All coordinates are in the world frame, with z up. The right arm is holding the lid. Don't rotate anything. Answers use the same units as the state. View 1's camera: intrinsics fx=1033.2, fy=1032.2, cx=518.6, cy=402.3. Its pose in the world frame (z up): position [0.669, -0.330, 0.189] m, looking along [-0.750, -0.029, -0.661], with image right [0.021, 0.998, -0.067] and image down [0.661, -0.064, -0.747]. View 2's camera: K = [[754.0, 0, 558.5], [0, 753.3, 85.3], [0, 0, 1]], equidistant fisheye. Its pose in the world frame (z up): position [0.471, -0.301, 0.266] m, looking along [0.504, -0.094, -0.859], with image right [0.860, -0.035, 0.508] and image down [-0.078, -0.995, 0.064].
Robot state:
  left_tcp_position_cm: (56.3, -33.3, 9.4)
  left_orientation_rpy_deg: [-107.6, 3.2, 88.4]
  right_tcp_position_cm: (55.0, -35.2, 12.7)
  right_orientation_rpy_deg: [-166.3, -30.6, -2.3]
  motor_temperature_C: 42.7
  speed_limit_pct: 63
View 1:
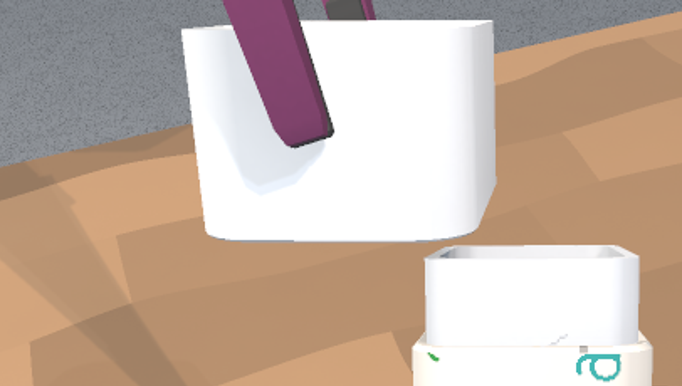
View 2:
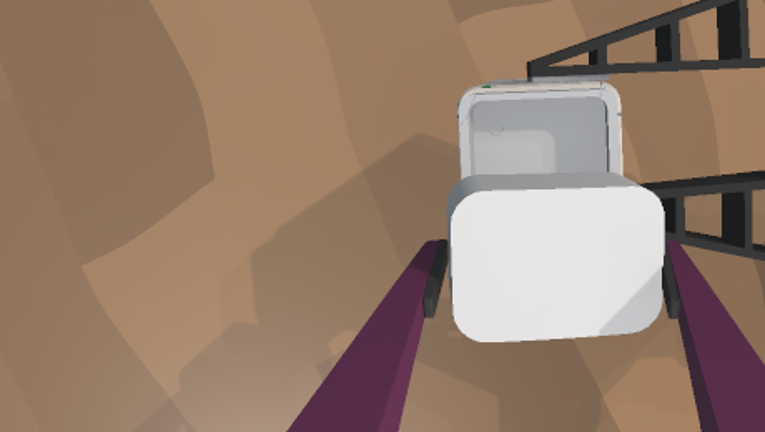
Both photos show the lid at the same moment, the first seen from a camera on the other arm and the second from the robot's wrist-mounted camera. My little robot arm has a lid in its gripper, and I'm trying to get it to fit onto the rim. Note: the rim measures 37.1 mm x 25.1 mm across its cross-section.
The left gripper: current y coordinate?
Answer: -33.3 cm
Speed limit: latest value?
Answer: 63%
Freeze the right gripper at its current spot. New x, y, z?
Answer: (55.0, -35.2, 12.7)
